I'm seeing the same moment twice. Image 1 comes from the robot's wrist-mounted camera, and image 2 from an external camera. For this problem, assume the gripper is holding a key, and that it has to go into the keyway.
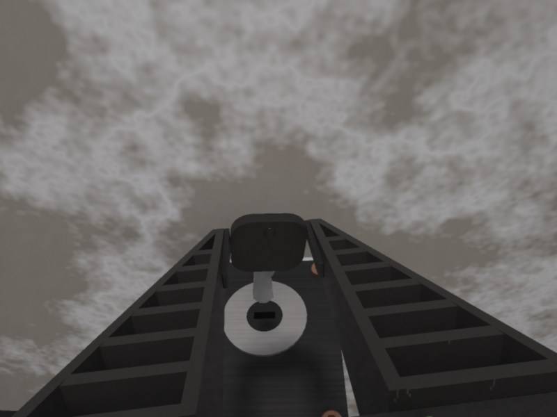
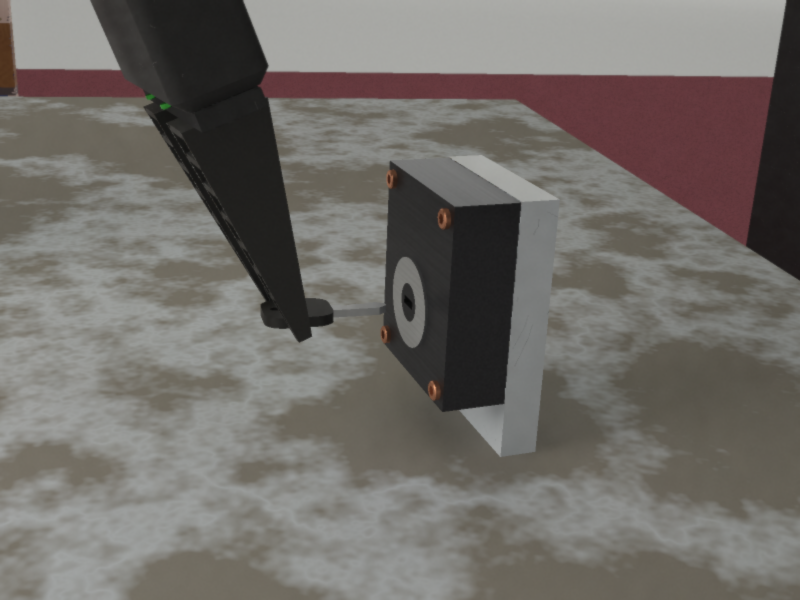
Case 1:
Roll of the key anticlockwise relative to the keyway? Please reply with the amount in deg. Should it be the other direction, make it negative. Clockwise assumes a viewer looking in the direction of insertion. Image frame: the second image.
6

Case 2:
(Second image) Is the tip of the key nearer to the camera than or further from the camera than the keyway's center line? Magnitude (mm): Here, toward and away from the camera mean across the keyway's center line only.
further, 0.4 mm

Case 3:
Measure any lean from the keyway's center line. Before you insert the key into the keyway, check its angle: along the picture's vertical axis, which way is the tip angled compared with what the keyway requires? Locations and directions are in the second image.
Down

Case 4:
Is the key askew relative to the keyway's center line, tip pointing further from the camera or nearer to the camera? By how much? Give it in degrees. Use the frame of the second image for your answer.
nearer, 6°

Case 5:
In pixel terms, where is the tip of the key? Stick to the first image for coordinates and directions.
(263, 299)

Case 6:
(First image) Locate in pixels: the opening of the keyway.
(264, 315)

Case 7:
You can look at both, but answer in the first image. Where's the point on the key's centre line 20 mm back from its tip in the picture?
(266, 265)

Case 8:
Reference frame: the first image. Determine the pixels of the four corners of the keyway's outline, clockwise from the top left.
(254, 312), (275, 311), (275, 318), (253, 319)

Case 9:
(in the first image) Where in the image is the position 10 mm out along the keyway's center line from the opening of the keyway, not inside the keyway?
(262, 300)

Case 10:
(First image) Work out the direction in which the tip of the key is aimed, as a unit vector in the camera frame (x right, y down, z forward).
[-0.08, 0.72, 0.69]

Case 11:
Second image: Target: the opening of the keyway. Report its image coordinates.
(408, 302)

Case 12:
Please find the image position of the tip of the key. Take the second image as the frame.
(385, 307)

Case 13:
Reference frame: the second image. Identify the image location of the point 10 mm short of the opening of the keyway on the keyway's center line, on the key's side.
(381, 304)

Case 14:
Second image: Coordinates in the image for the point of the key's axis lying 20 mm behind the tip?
(328, 311)

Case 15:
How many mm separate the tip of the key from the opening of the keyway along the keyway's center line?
8.5 mm

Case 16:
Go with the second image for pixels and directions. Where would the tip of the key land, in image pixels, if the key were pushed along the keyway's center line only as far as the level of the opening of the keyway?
(408, 305)

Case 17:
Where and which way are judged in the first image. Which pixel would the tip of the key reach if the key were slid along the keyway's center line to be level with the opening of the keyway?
(264, 312)

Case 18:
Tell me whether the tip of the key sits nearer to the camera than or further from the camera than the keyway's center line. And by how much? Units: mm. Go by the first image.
further, 1.2 mm

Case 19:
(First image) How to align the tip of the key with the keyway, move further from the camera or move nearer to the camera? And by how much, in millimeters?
nearer, 1.2 mm

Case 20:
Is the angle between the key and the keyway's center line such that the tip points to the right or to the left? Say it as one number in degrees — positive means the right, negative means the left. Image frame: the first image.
-7

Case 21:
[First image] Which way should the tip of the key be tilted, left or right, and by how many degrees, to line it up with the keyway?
Right, 7 degrees
